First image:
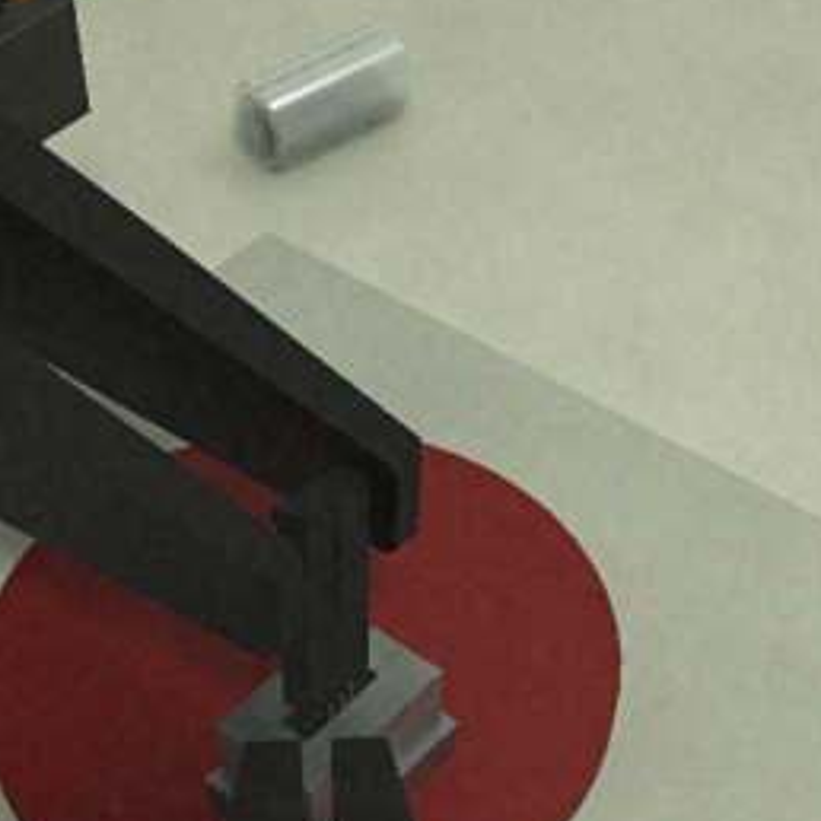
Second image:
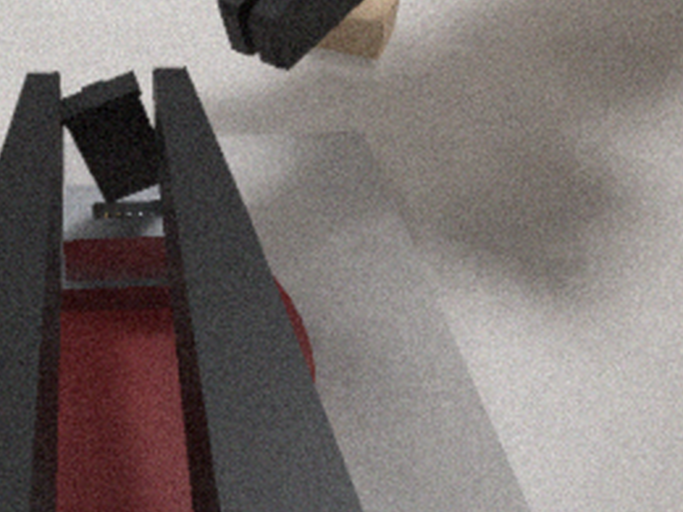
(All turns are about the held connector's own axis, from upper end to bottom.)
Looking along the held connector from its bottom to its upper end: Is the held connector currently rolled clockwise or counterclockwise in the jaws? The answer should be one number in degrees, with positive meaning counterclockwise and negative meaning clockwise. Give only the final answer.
-11.9
